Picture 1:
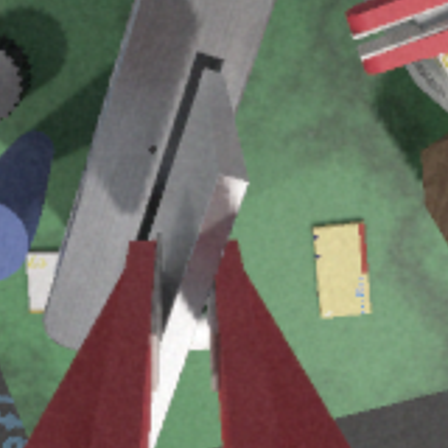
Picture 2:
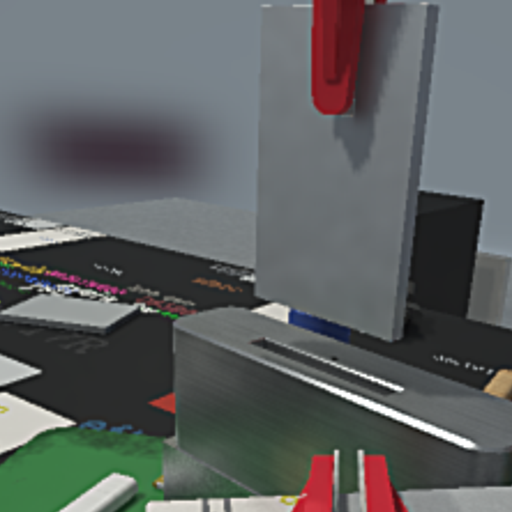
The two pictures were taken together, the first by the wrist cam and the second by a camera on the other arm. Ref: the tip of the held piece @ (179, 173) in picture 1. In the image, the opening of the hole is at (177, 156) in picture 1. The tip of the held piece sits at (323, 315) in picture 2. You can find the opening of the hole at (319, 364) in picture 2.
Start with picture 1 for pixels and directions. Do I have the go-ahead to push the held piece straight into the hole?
Yes. It's lined up and straight, so push it straight in.

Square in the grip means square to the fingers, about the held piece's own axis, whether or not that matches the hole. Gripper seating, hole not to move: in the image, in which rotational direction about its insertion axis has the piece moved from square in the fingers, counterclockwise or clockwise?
Clockwise

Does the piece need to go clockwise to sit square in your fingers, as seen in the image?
No

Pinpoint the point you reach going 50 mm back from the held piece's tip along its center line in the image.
(180, 255)

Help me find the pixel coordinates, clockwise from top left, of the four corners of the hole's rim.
(197, 51), (223, 60), (158, 254), (133, 247)

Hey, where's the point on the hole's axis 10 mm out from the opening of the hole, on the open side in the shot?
(177, 168)

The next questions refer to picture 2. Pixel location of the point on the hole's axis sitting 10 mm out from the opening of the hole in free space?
(321, 332)

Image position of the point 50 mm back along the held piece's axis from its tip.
(335, 133)

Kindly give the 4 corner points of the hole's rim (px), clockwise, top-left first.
(248, 342), (264, 337), (401, 389), (386, 395)

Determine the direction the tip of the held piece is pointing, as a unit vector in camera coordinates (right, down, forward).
[-0.07, 0.91, 0.40]

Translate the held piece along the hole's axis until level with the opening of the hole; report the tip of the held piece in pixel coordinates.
(320, 365)

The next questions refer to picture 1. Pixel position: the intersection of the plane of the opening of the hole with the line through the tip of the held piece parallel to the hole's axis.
(180, 155)
